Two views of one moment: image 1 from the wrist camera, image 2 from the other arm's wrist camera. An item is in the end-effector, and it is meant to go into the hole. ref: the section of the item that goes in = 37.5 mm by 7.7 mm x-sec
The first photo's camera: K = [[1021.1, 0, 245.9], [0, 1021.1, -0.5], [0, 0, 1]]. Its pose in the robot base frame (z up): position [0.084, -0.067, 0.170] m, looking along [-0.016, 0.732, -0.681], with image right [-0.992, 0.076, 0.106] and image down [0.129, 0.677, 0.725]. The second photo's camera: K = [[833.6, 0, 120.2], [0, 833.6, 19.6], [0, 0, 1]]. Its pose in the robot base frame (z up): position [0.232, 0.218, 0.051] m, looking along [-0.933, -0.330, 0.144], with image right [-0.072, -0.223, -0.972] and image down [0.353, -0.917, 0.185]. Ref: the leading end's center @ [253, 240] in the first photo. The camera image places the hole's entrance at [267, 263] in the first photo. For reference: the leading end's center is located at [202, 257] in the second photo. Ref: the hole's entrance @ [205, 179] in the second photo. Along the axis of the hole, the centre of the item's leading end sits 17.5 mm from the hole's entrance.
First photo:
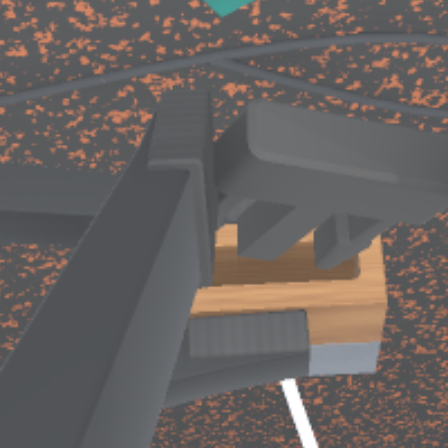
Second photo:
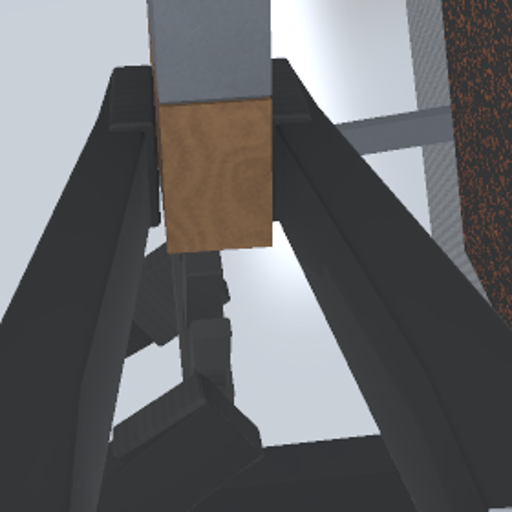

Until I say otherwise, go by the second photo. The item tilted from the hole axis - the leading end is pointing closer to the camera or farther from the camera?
Closer
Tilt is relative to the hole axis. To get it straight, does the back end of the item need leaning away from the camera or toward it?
Toward the camera
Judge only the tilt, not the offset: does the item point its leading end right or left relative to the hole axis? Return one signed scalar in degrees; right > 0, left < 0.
+2
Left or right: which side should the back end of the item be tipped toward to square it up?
Right
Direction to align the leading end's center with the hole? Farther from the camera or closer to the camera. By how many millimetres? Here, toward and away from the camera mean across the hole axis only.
2.1 mm farther
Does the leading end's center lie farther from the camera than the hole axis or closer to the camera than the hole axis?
Closer
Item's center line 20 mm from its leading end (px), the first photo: [299, 201]
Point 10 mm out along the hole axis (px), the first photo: [265, 246]
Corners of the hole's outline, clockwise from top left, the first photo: [176, 248], [357, 238], [361, 279], [175, 288]
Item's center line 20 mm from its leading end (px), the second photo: [201, 297]
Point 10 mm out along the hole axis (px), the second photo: [207, 221]
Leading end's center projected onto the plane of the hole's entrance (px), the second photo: [199, 185]
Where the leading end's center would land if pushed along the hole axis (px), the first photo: [258, 270]
